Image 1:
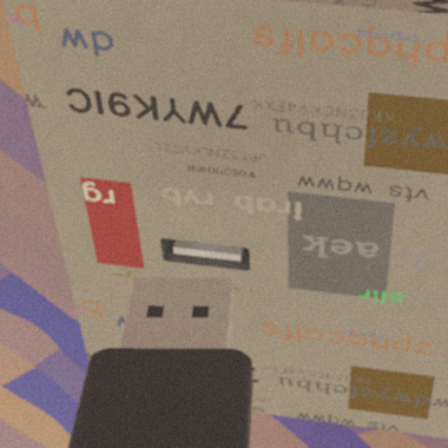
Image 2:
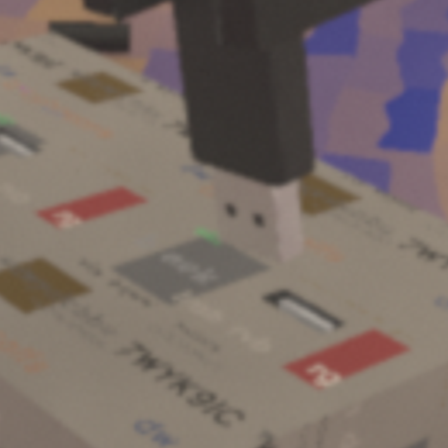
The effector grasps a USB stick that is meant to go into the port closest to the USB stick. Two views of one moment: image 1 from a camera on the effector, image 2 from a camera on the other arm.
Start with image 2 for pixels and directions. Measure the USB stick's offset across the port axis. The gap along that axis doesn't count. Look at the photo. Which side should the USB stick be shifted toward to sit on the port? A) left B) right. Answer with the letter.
B
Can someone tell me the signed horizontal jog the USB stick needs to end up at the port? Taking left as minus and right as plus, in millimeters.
+7 mm
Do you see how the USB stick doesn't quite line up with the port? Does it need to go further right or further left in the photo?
It needs to go further right.
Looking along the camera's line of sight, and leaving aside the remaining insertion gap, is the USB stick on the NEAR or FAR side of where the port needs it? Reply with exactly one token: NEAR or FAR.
NEAR
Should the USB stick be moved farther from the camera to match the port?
Yes
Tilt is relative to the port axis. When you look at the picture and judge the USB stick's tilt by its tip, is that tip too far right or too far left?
The tip is too far right.
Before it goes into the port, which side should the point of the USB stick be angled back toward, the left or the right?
It should be angled back toward the left.
